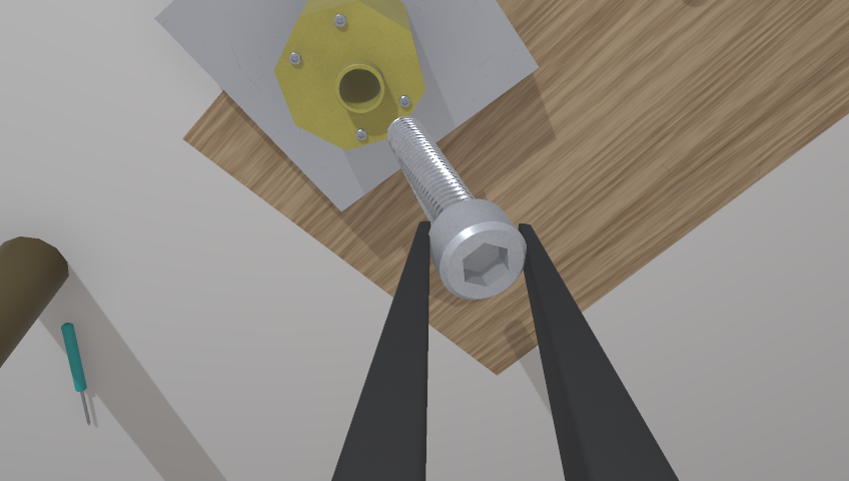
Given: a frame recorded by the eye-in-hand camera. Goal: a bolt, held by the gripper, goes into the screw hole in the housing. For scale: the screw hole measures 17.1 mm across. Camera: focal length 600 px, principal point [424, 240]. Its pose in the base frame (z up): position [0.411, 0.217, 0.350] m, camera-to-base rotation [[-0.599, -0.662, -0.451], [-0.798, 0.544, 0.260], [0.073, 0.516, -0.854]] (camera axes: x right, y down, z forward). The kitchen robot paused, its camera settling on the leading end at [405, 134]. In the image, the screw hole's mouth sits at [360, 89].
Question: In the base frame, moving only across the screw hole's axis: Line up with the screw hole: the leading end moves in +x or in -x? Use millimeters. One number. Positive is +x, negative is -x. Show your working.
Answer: Move right ≈ -17.6 mm, along [-0.60, -0.80, 0.00]
Move away from the camera ≈ -14.7 mm, along [-0.80, 0.60, 0.00]
x: -17.6 × -0.6 + -14.7 × -0.8 = 22.3 mm
Answer: 22.3
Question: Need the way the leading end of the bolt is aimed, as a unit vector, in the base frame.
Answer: [0.10, 0.14, -0.99]
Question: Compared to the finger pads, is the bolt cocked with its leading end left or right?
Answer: left
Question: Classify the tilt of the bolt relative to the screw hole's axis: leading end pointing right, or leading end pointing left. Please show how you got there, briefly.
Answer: Leading end at [405, 134]
50 mm back along its center line: [437, 186]
If it were straight, that would be at [412, 188]
The difference has a component of 25.4 px right
At about 2.98 px/mm, that's 25.4 / 2.98 = 8.5 mm
Its back end leans asin(8.5 / 50) = 10° that way, so its leading end points left
Answer: left
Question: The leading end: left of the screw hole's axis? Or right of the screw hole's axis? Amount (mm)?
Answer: right, 17.6 mm
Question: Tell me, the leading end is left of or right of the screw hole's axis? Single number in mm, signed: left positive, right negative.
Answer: -17.6
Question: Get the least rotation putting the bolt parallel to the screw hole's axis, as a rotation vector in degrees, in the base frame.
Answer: [-8, 6, 0]
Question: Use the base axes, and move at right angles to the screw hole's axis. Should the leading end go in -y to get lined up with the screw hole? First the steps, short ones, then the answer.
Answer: Move right ≈ -17.6 mm, along [-0.60, -0.80, 0.00]
Move away from the camera ≈ -14.7 mm, along [-0.80, 0.60, 0.00]
y: -17.6 × -0.8 + -14.7 × 0.6 = 5.3 mm
Answer: no
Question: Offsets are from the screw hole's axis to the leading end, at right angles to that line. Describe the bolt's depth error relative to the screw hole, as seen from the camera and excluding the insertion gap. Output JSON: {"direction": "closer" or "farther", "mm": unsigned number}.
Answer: {"direction": "farther", "mm": 14.7}
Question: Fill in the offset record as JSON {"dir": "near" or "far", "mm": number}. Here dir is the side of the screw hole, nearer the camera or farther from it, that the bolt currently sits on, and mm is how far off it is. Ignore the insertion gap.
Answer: {"dir": "far", "mm": 14.7}
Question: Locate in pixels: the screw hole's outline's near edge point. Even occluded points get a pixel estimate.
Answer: [358, 68]
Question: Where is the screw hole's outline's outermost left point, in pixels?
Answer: [339, 90]
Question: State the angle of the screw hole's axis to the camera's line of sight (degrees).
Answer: 17°
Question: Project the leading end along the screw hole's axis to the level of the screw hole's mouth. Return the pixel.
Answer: [403, 122]
